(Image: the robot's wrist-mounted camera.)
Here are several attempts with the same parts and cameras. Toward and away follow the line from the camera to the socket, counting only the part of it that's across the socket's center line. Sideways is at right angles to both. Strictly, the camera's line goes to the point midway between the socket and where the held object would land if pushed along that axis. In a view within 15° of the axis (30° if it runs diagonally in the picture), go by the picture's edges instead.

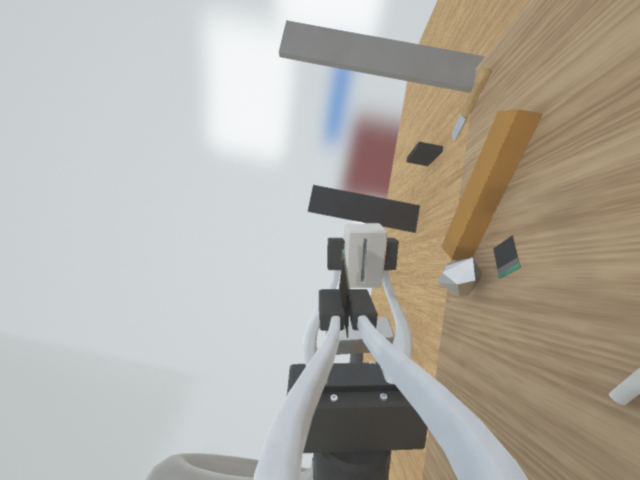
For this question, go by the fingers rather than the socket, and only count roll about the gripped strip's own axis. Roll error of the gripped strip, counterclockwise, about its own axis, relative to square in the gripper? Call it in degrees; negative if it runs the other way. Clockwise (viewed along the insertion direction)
11

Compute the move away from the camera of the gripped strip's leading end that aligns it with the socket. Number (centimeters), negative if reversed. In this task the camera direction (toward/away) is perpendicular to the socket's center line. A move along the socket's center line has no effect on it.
0.5

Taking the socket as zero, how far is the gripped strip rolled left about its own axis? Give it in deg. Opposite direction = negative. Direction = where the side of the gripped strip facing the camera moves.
10
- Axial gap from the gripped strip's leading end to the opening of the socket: 1.3 cm

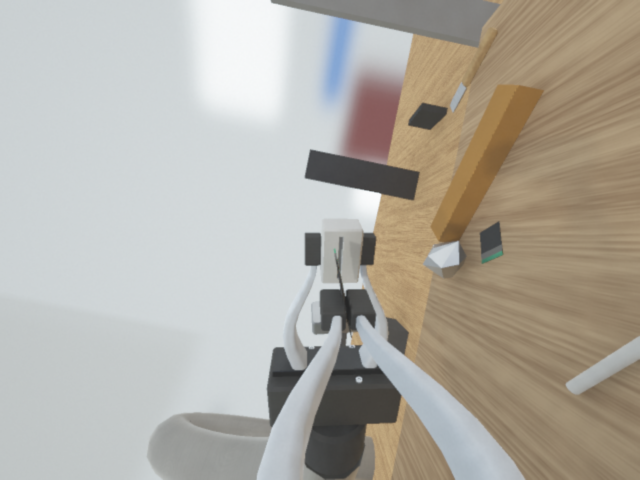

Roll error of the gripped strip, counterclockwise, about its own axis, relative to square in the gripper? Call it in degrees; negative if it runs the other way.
13

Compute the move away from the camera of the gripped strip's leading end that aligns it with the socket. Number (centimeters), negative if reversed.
0.1

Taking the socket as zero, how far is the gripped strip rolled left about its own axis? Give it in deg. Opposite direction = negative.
13
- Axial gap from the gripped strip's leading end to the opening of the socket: 1.3 cm

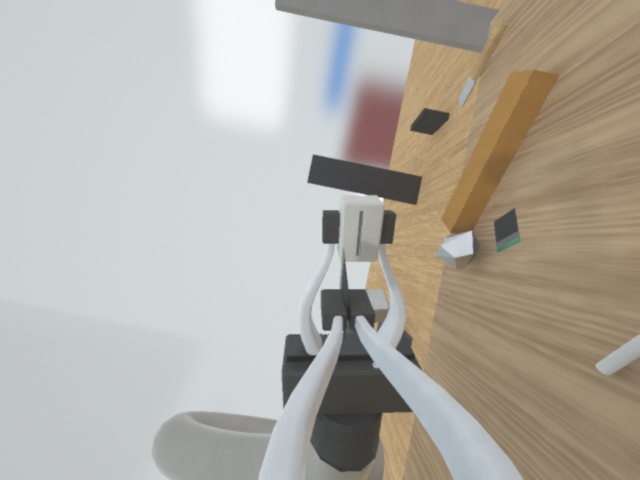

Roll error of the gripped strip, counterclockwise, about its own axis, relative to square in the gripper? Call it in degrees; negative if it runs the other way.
0

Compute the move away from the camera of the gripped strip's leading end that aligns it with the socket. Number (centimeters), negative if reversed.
-0.9

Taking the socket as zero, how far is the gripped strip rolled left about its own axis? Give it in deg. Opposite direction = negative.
0
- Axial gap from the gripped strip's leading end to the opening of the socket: 1.5 cm

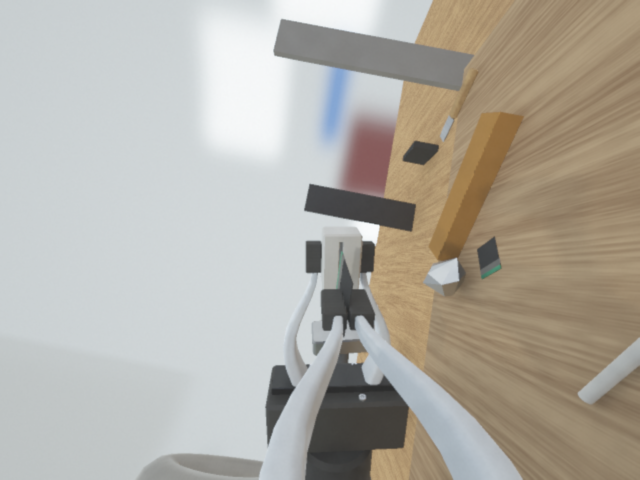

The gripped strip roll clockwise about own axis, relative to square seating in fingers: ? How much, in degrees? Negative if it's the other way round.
5

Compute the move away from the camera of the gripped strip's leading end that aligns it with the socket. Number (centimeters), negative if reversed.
0.1

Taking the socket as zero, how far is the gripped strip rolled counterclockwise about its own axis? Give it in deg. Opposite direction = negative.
-5
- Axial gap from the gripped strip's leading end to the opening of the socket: 1.3 cm
